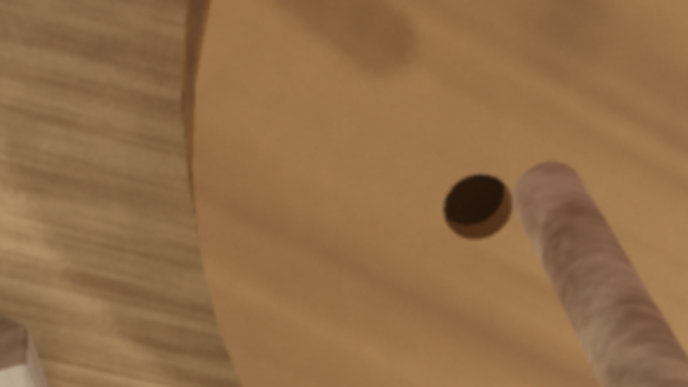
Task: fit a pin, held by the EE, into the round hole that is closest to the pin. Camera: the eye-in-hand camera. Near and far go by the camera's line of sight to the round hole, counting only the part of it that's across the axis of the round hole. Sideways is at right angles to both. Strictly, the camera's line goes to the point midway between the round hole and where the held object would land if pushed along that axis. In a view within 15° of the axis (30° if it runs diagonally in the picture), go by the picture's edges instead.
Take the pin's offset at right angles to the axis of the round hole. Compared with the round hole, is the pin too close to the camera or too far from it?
Too close

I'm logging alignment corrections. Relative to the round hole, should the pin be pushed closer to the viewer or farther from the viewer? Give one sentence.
It should be pushed farther from the viewer.

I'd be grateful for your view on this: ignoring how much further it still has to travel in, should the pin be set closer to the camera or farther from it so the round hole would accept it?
farther

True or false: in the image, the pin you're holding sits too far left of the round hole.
False

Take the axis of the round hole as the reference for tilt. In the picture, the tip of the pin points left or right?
right

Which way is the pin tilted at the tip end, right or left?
Right
